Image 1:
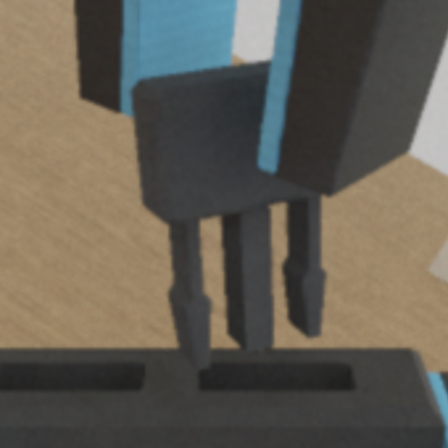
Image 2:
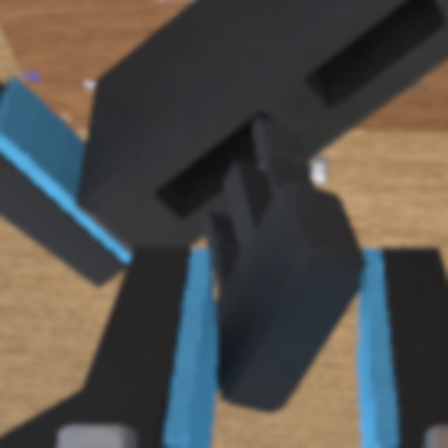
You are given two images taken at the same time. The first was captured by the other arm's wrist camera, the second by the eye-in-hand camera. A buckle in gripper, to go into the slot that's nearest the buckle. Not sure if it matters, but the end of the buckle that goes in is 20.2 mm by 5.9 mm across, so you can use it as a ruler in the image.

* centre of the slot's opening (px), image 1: (275, 376)
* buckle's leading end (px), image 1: (250, 343)
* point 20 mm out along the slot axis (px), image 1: (283, 241)
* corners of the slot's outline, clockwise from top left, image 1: (197, 362), (351, 362), (357, 391), (197, 391)
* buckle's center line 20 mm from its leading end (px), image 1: (244, 197)
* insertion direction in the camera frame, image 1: [0.00, 0.83, 0.55]
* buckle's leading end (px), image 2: (247, 176)
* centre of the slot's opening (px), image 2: (221, 167)
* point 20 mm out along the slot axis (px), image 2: (225, 246)
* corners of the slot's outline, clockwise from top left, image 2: (151, 193), (262, 109), (291, 140), (181, 221)
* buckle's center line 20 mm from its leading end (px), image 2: (272, 261)
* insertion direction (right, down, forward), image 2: [-0.10, -0.53, 0.84]
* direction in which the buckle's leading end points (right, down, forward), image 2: [-0.20, -0.55, 0.81]
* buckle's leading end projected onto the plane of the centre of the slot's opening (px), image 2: (246, 160)
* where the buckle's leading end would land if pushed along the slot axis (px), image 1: (249, 369)
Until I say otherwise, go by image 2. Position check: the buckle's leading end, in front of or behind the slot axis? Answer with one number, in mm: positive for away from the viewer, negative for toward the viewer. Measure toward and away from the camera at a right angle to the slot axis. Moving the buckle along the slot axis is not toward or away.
-0.7
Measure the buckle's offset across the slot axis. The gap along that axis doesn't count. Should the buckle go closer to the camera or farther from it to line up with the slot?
Farther
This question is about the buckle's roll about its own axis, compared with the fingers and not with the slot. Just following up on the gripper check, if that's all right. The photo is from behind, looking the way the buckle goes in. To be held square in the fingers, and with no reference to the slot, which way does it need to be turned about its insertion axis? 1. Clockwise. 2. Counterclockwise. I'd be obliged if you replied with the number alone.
2
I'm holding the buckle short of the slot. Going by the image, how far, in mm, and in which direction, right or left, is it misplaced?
3.7 mm, right
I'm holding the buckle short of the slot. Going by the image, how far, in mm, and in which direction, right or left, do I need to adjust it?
3.7 mm, left
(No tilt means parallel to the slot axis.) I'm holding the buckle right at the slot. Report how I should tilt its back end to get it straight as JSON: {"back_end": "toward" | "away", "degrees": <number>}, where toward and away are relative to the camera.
{"back_end": "toward", "degrees": 2}
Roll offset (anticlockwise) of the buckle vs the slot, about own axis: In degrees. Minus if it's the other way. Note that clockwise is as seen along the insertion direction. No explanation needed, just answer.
+24
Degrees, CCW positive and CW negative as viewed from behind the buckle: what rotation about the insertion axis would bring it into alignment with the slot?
-24°
